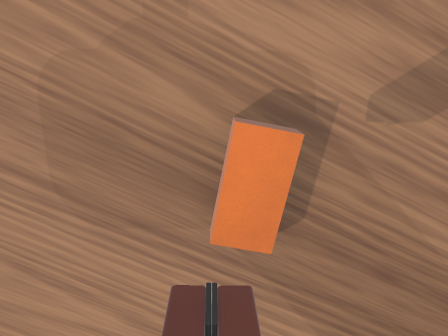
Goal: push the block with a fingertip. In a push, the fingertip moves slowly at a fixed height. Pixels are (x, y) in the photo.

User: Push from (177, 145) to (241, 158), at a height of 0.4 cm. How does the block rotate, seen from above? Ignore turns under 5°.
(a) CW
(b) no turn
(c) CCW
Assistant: a
